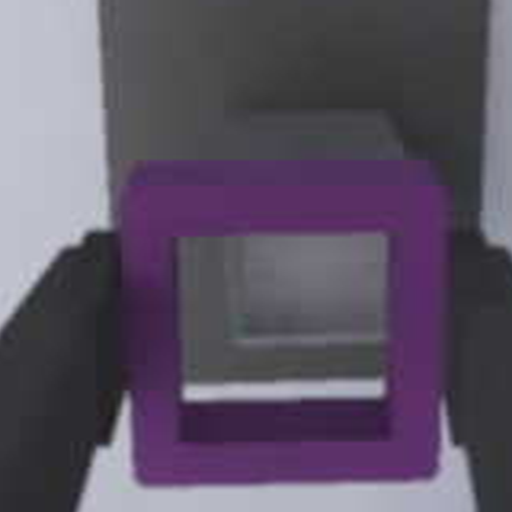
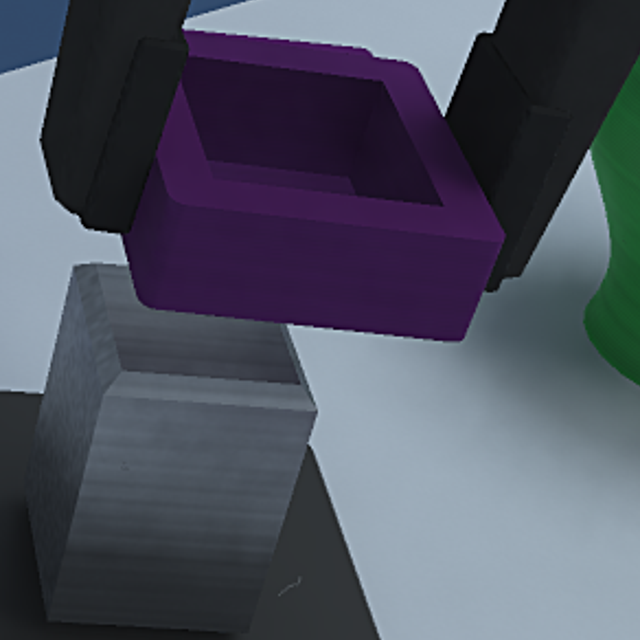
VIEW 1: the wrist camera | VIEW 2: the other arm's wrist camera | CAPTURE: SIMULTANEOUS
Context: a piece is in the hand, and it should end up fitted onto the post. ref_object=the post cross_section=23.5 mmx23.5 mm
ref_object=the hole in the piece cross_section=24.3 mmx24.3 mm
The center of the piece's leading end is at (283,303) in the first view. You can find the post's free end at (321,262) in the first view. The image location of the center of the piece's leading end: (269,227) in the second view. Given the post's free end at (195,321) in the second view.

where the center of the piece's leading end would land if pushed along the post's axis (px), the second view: (242,322)
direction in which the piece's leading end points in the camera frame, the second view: [-0.19, 0.84, 0.51]
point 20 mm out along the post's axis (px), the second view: (236,169)
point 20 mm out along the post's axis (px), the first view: (334,319)
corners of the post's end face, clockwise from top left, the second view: (95,262), (262,277), (301,384), (122,370)
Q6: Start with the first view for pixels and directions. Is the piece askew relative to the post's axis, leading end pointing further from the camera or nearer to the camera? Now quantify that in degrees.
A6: further, 1°
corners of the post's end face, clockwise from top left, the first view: (241,189), (399,185), (397,332), (244,337)
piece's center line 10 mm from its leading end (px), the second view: (295,150)
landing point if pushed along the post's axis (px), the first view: (278,268)
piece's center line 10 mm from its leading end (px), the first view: (285,332)
